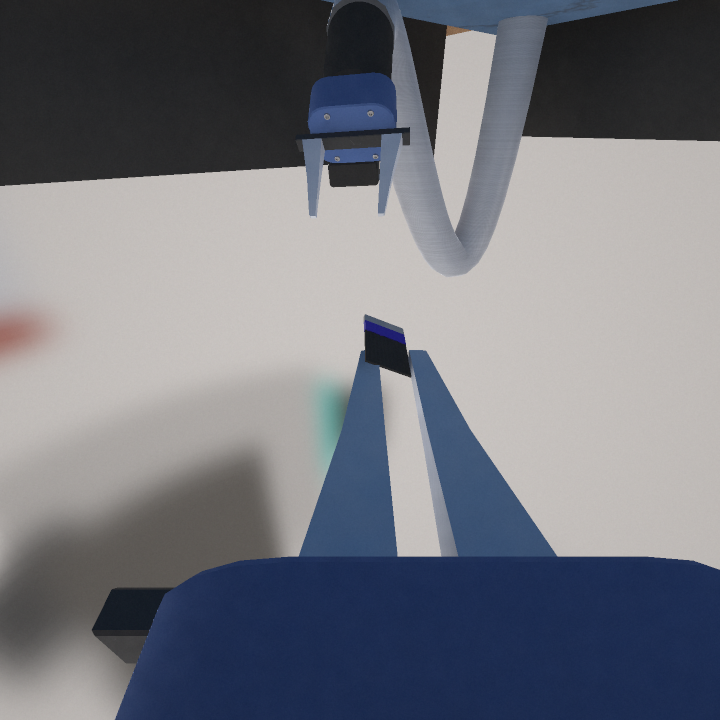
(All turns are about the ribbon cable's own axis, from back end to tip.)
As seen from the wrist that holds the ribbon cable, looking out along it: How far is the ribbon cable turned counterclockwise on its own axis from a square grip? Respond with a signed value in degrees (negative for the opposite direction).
-23
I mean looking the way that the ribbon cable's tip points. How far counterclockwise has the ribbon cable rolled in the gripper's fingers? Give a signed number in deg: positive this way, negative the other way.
-23
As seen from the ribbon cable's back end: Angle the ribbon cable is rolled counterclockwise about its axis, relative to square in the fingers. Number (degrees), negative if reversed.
-23
